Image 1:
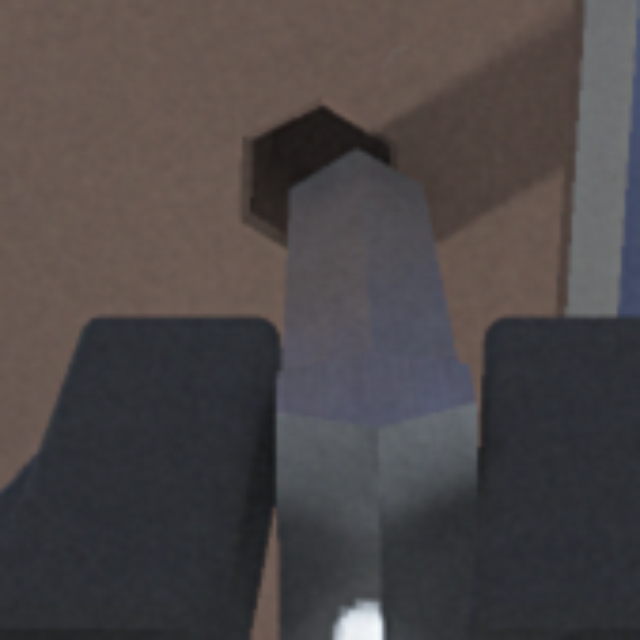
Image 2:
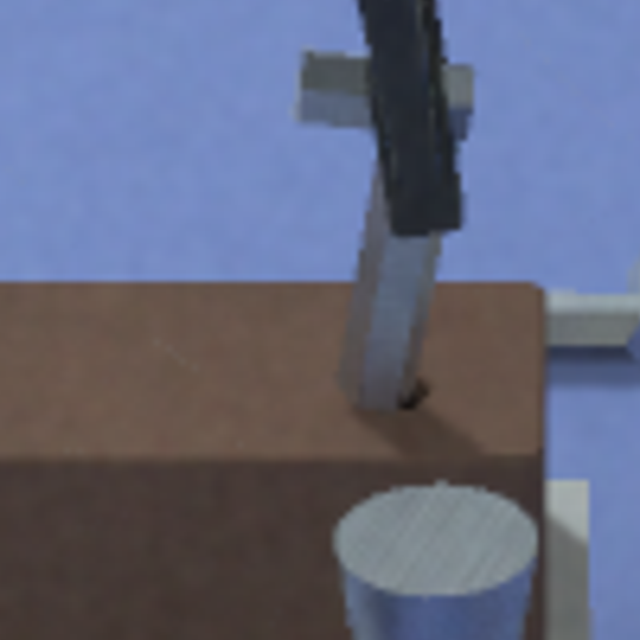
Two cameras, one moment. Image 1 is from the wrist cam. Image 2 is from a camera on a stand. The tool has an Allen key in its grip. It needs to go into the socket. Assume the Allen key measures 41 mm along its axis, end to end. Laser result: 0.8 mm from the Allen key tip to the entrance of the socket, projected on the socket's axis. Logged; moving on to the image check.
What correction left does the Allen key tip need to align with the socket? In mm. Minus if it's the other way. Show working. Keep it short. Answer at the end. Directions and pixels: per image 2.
Tip at (373, 392), socket at (391, 387)
Gap along the axis ≈ 0.8 mm
Pushed straight in, it lands at (373, 398)
Its miss has a component of 17.8 px left
Scale that way ≈ 9.74 px/mm
Offset = 17.8 / 9.74 = 1.8 mm
So: -1.8

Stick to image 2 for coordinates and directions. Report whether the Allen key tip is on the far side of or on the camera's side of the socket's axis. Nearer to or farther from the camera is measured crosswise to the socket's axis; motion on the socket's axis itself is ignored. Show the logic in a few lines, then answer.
Image 2: tip at (373, 392), socket at (391, 387)
Image 1: tip at (357, 221), socket at (319, 183)
Let g be the gap along the axis, d the offset away from image 2's camera, and s the offset to the right in image 2
s ≈ -1.8 mm
In image 2 it looks -0.5 mm out along the axis: 0.85 g + 0.53 d = -0.5
In image 1 it looks 2.5 mm across the axis (right is positive): -0.97 d - 0.24 s = 2.5
Solving: g = 0.7 mm, d = -2.1 mm
So: Camera's side

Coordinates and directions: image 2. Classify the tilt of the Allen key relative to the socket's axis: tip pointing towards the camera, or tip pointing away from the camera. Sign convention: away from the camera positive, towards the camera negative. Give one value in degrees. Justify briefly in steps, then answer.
Tip at (373, 392)
10 mm back along its center line: (388, 315)
If it were straight, that would be at (371, 308)
The difference has a component of 5.5 px towards the camera
At about 5.14 px/mm, that's 5.5 / 5.14 = 1.1 mm
Its rear end leans asin(1.1 / 10) = 6° that way, so its tip points away from the camera
So: 6

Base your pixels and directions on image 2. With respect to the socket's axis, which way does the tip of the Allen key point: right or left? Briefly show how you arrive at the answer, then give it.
Tip at (373, 392)
10 mm back along its center line: (388, 315)
If it were straight, that would be at (371, 308)
The difference has a component of 15.9 px right
At about 9.85 px/mm, that's 15.9 / 9.85 = 1.6 mm
Its rear end leans asin(1.6 / 10) = 9° that way, so its tip points left
So: Left
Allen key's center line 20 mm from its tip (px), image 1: (365, 343)
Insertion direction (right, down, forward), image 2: [0.02, 0.82, 0.57]
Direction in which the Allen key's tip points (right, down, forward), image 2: [-0.15, 0.75, 0.65]
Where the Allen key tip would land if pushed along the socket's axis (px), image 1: (358, 215)
